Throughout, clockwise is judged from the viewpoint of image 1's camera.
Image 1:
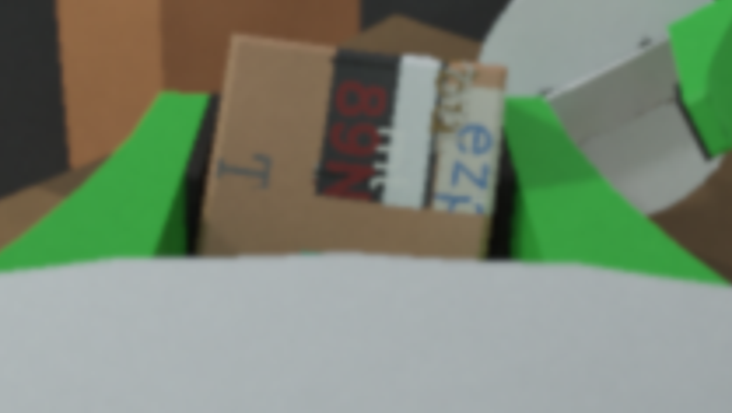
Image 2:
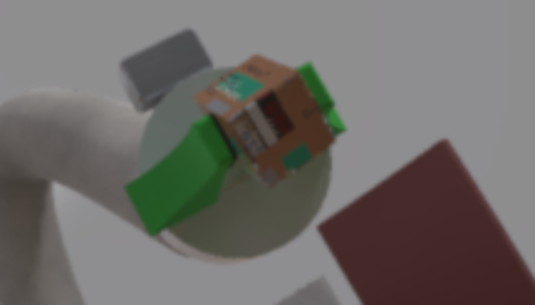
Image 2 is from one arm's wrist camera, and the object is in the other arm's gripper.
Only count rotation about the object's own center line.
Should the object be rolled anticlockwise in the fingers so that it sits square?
yes
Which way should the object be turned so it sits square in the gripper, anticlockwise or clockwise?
anticlockwise
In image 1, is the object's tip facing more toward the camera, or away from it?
away
